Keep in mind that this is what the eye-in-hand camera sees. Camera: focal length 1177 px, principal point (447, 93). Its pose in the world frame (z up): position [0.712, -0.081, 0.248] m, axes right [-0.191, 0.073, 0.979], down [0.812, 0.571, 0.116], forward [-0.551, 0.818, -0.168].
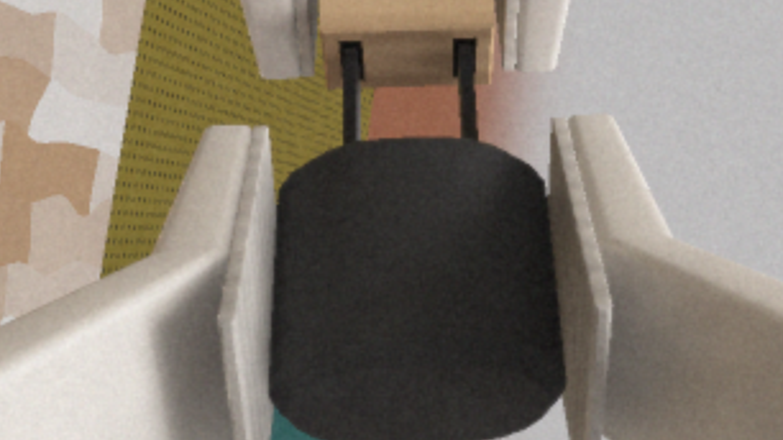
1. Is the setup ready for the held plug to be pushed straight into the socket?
Yes. It's lined up and straight, so guide it straight in.

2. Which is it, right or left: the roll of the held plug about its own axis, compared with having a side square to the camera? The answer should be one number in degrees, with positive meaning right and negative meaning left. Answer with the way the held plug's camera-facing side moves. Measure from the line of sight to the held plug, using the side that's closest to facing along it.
0.0

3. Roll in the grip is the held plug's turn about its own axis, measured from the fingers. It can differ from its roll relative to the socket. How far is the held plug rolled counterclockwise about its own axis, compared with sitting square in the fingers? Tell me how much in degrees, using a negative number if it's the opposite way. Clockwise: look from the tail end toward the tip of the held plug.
0.0

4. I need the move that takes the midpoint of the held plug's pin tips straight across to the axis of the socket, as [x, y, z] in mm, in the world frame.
[0.0, 0.0, 0.0]

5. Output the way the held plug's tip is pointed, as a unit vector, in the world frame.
[-0.97, 0.00, -0.23]

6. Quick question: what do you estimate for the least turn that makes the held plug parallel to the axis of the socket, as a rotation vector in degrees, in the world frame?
[0, 0, 0]

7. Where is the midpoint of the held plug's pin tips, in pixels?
(408, 60)

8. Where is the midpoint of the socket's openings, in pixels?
(408, 59)

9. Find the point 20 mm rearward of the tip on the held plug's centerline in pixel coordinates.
(412, 215)

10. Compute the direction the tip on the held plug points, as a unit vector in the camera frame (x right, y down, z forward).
[-0.04, -0.82, 0.57]

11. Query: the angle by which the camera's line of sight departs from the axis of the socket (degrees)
53.2

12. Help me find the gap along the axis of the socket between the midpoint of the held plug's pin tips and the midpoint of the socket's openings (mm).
0

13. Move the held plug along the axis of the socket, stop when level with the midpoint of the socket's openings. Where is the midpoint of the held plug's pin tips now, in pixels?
(408, 59)
